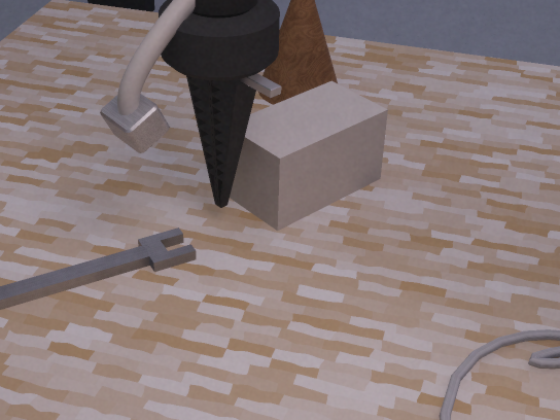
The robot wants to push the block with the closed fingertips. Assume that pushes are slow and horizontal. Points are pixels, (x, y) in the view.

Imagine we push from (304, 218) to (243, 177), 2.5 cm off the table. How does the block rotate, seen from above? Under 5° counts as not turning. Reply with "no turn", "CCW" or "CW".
CW
